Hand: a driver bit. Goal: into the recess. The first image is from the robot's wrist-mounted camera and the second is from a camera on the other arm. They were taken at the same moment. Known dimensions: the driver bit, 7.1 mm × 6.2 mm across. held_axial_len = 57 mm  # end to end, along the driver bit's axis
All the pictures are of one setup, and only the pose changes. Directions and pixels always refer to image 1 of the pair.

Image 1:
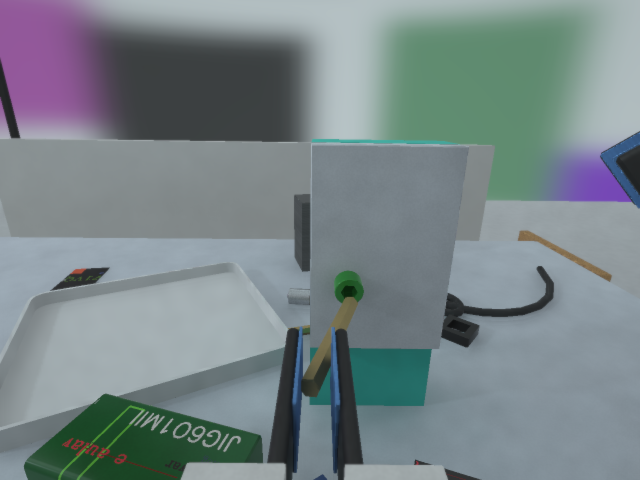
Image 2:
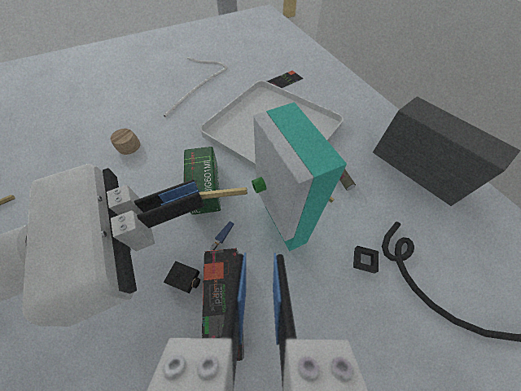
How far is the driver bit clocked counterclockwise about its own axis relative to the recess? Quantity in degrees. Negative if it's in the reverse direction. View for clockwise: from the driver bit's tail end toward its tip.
11
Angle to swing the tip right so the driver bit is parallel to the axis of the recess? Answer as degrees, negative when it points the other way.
-17
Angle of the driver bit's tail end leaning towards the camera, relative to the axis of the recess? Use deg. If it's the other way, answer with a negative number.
5
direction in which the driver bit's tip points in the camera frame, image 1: [0.30, -0.29, 0.91]
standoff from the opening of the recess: 8 mm

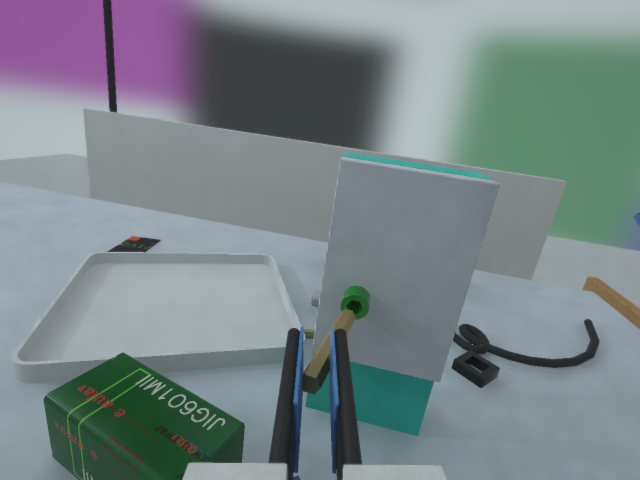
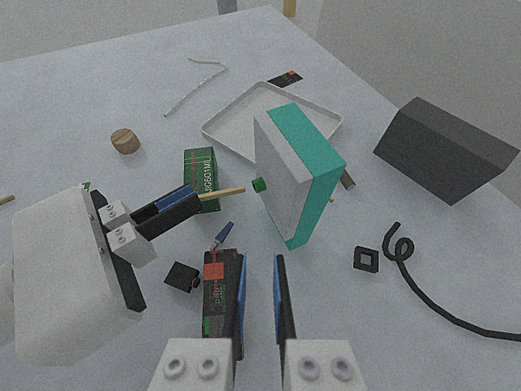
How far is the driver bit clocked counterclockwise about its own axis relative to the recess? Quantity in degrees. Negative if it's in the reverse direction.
1
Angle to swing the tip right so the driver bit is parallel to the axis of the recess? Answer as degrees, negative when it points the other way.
-6
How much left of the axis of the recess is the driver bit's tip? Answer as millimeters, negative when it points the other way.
2
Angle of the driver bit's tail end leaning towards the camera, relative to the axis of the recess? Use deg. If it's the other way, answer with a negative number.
8
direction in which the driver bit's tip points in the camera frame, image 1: [0.27, -0.15, 0.95]
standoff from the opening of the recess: 9 mm
